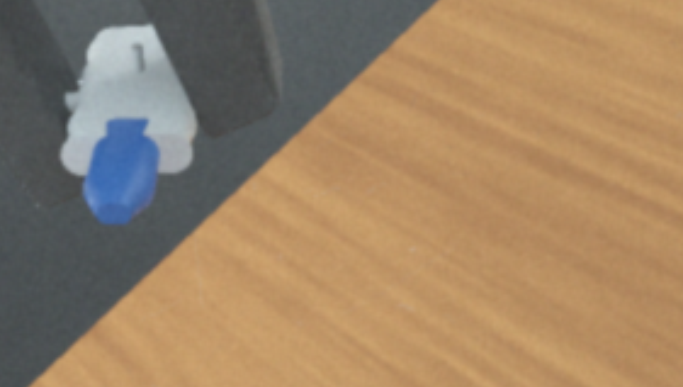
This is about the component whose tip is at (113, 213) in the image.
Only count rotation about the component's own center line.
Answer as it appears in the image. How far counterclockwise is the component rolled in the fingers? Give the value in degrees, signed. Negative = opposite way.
-22
